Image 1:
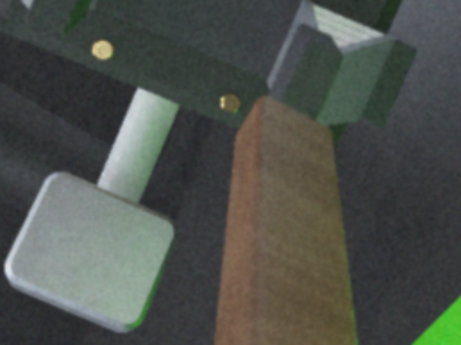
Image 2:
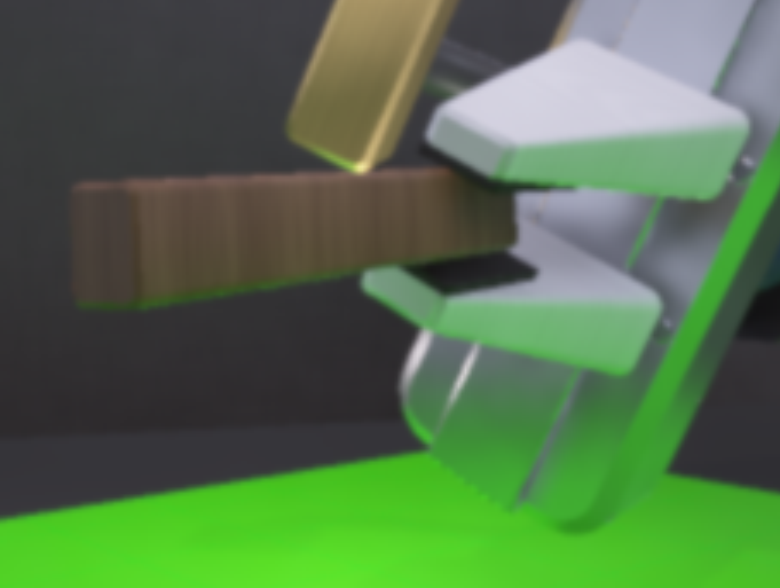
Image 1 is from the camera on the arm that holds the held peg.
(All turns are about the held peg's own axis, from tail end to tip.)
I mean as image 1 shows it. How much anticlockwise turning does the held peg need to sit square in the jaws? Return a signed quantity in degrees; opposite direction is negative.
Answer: 29
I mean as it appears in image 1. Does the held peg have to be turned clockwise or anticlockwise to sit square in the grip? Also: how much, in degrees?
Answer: anticlockwise, 29°
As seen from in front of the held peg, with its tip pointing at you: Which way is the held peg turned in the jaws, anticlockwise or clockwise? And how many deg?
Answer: anticlockwise, 29°
